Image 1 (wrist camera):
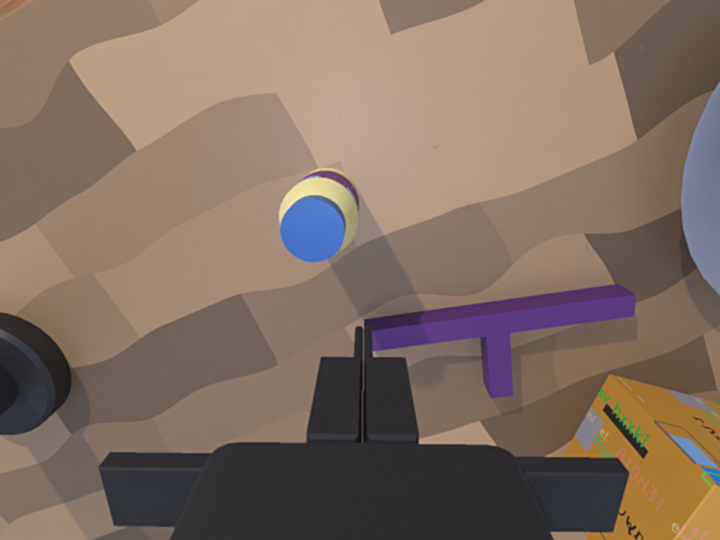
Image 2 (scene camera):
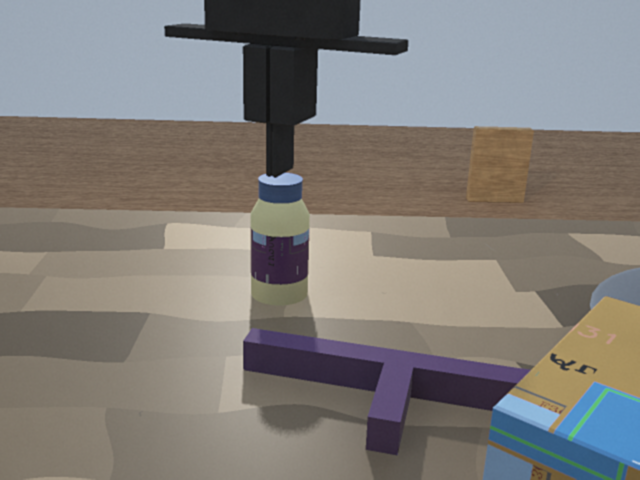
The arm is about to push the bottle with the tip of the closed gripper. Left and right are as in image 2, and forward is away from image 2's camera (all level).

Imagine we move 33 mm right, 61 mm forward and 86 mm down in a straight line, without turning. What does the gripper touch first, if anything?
The bottle
